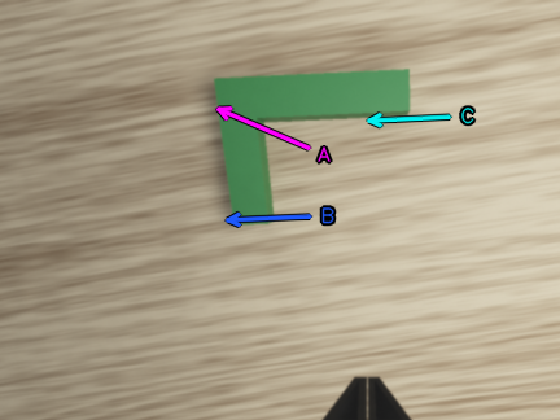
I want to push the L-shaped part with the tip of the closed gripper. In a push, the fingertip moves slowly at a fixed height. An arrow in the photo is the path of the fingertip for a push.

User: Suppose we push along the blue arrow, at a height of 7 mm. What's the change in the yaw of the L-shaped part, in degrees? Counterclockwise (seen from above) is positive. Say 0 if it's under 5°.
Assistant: -25
